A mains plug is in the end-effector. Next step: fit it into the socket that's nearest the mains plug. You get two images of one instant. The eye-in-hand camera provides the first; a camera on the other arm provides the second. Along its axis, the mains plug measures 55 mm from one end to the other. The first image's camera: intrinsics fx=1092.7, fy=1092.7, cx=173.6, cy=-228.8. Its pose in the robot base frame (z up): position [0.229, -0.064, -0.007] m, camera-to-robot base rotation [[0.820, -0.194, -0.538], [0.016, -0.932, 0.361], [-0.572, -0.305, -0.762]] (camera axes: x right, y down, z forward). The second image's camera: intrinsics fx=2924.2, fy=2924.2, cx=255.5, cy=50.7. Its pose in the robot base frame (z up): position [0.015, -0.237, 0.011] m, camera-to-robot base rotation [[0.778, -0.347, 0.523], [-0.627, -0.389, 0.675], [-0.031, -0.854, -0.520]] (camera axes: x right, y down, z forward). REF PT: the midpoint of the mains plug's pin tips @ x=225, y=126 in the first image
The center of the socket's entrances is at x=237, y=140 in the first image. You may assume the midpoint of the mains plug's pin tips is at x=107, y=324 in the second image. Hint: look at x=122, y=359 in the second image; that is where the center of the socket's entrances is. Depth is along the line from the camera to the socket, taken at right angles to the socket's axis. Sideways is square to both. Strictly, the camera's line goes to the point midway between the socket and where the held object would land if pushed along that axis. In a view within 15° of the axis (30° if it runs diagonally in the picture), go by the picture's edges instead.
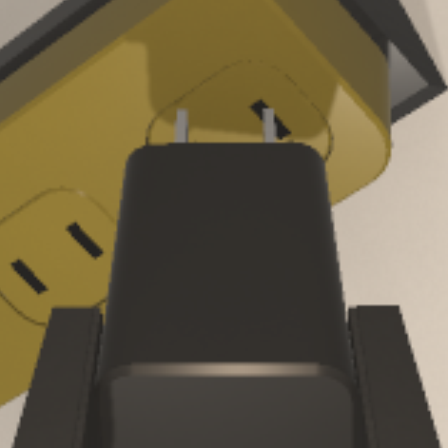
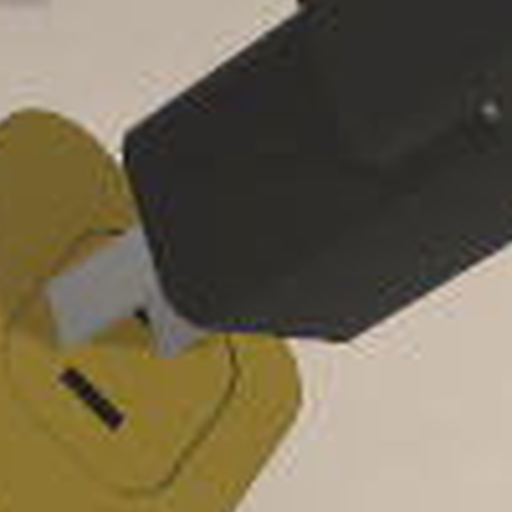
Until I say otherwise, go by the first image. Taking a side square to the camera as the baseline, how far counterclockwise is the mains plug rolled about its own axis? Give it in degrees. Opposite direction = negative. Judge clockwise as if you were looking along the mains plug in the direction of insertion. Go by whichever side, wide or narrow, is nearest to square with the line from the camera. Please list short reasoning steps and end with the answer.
Across its tip, its midline runs from x=177, y=126 to x=273, y=125
Square to the camera, that would run from x=177, y=125 to x=273, y=126
So it's rolled about 2° counterclockwise
Answer: 2

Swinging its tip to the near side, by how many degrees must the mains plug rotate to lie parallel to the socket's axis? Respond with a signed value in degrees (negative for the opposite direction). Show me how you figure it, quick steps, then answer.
If it were straight, the mains plug would be seen about 35° from end-on
It's seen about 34° from end-on
Its back end leans 35 - 34 = 1° to the near side, so its tip points to the far side
Answer: 1

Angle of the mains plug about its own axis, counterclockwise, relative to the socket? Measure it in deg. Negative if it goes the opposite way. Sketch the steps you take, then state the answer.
Across its tip, its midline runs from x=177, y=126 to x=273, y=125
Matched to the socket, that would run from x=189, y=152 to x=262, y=99
So it's rolled about 39° clockwise
Answer: -39

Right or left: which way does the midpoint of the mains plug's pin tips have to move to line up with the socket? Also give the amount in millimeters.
2.2 mm right

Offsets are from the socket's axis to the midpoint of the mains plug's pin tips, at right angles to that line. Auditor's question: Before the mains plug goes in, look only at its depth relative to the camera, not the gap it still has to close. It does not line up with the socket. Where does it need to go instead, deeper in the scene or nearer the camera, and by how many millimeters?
Deeper in the scene, 2.7 mm

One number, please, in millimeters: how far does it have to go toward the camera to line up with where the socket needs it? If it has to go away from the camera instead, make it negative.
-2.7 mm

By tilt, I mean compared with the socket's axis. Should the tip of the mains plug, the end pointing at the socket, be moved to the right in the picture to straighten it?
Yes

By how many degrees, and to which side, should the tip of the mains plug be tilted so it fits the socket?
7° to the right
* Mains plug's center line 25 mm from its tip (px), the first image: x=226, y=243
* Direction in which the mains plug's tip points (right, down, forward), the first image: [0.04, -0.28, 0.96]
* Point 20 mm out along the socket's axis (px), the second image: x=252, y=262
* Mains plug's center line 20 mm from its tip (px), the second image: x=256, y=227
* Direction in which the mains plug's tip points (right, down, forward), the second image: [-0.69, 0.48, 0.54]
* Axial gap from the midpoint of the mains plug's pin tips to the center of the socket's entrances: 1.0 mm
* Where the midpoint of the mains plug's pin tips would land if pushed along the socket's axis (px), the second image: x=100, y=328
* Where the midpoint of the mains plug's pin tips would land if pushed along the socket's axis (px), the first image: x=226, y=122
